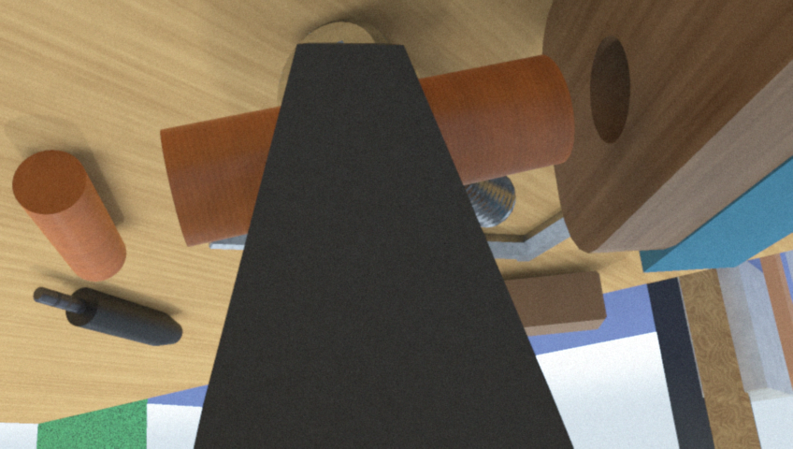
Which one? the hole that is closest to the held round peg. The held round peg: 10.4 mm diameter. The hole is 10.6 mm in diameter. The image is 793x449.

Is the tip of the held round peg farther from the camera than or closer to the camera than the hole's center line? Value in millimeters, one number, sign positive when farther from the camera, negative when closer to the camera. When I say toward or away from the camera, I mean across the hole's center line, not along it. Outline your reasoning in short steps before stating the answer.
Tip at (549, 109), hole at (608, 90)
Gap along the axis ≈ 7.0 mm
Pushed straight in, it lands at (620, 107)
Its miss has a component of 11.7 px closer to the camera
Scale that way ≈ 3.94 px/mm
Offset = 11.7 / 3.94 = 3.0 mm
Final answer: -3.0

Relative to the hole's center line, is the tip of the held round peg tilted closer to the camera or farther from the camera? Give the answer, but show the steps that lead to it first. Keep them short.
If it were straight, the held round peg would be seen about 73° from end-on
It's seen about 67° from end-on
Its rear end leans 73 - 67 = 6° closer to the camera, so its tip points farther from the camera
Final answer: farther

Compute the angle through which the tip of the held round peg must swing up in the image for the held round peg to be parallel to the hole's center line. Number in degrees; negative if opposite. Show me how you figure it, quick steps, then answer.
Tip at (549, 109)
30 mm back along its center line: (234, 176)
If it were straight, that would be at (227, 121)
The difference has a component of 53.7 px down in the image
At about 11.28 px/mm, that's 53.7 / 11.28 = 4.8 mm
Its rear end leans asin(4.8 / 30) = 9° that way, so its tip points up in the image
Final answer: -9

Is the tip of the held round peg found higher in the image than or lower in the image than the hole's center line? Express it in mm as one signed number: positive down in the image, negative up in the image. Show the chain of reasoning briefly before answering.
Tip at (549, 109), hole at (608, 90)
Gap along the axis ≈ 7.0 mm
Pushed straight in, it lands at (620, 107)
Its miss has a component of 17.5 px down in the image
Scale that way ≈ 10.38 px/mm
Offset = 17.5 / 10.38 = 1.7 mm
Final answer: 1.7

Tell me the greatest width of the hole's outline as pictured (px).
108 px

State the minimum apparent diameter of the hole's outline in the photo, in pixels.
40 px

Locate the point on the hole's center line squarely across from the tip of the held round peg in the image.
(540, 92)
